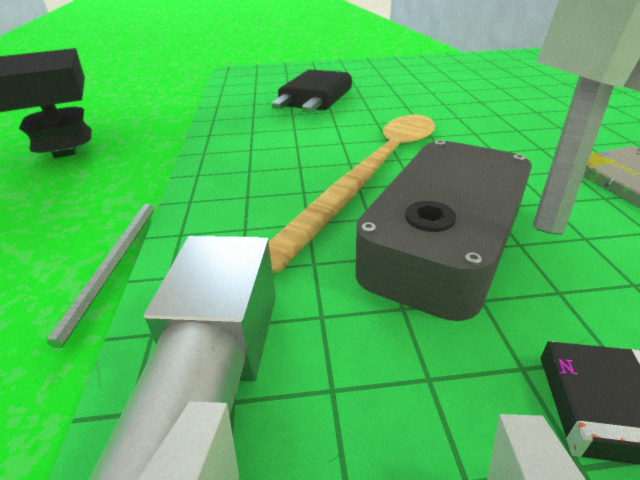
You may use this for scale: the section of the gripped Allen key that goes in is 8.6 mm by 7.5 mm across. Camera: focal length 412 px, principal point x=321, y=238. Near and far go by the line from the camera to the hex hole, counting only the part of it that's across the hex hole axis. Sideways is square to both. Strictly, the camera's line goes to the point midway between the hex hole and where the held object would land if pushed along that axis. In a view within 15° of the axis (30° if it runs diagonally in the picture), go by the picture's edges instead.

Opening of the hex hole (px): x=430, y=213
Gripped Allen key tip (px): x=547, y=230
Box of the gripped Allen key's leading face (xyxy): [534, 227, 560, 234]
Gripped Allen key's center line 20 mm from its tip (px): x=569, y=161
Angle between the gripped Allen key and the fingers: 14.2°
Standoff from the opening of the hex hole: 3 mm
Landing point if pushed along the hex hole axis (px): x=544, y=239
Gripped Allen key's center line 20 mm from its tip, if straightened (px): x=570, y=167
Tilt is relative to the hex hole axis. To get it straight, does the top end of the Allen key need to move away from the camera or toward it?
Toward
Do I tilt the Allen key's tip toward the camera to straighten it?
No.
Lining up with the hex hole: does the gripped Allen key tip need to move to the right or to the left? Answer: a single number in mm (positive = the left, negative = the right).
33
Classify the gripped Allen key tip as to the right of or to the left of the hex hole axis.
Right
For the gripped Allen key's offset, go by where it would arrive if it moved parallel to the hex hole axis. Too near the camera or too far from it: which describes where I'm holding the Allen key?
Too near the camera.
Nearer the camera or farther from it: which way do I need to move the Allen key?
Farther from it.
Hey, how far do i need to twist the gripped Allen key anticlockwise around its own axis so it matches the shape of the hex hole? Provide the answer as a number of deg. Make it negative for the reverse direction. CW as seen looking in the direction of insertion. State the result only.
17.5
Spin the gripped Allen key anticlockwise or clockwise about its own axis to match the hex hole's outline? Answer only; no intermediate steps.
Anticlockwise
